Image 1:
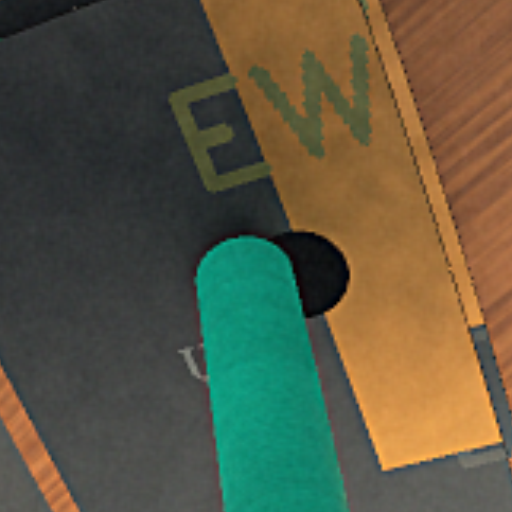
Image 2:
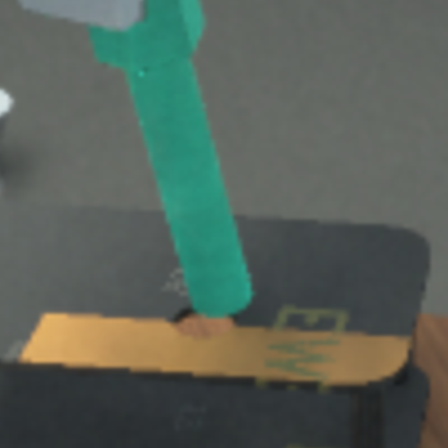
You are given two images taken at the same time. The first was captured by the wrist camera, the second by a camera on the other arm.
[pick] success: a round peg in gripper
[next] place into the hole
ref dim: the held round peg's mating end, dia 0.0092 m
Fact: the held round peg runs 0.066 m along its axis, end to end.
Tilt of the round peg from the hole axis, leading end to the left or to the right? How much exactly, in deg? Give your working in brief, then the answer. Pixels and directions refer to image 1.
Leading end at [244, 278]
30 mm back along its center line: [281, 481]
If it were straight, that would be at [212, 453]
The difference has a component of 72.2 px to the right
At about 13.2 px/mm, that's 72.2 / 13.2 = 5.5 mm
Its tail end leans asin(5.5 / 30) = 11° that way, so its leading end points to the left
Answer: left, 11°
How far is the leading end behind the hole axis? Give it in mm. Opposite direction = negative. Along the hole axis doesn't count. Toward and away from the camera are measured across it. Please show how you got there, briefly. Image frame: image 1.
Image 1: leading end at [244, 278], hole at [299, 275]
Image 2: leading end at [222, 298], hole at [204, 320]
Let g be the gap along the axis, d the offset away from image 1's camera, and s the offset to the right in image 1
s ≈ -5.1 mm
In image 1 it looks 0.9 mm out along the axis: 0.44 g + 0.9 d + 0.04 s = 0.9
In image 2 it looks 3.2 mm out along the axis: 0.84 g + 0.36 d - 0.4 s = 3.2
Solving: g = 1.1 mm, d = 0.7 mm
Answer: 0.7
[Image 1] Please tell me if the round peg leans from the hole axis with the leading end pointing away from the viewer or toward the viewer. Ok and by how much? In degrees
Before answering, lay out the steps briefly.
Leading end at [244, 278]
30 mm back along its center line: [281, 481]
If it were straight, that would be at [212, 453]
The difference has a component of 22.3 px away from the viewer
At about 10.82 px/mm, that's 22.3 / 10.82 = 2.1 mm
Its tail end leans asin(2.1 / 30) = 4° that way, so its leading end points toward the viewer
Answer: toward, 4°
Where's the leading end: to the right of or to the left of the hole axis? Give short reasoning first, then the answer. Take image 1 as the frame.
Leading end at [244, 278], hole at [299, 275]
Gap along the axis ≈ 1.0 mm
Pushed straight in, it lands at [245, 274]
Its miss has a component of 54.0 px to the left
Scale that way ≈ 10.57 px/mm
Offset = 54.0 / 10.57 = 5.1 mm
Answer: left
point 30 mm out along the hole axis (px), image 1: [281, 448]
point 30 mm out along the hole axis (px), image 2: [193, 141]
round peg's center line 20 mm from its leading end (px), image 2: [192, 191]
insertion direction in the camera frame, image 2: [-0.03, 0.88, 0.47]
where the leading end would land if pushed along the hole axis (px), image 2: [222, 304]
